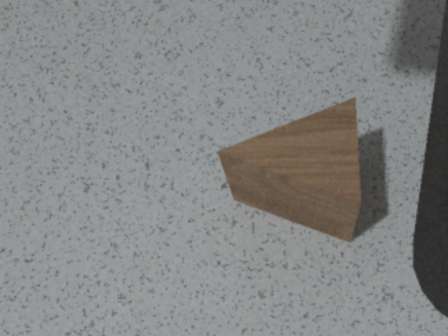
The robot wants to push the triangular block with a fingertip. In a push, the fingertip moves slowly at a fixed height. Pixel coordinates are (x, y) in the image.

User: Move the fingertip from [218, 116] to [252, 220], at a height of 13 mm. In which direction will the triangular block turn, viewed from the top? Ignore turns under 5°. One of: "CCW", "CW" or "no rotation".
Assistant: CCW
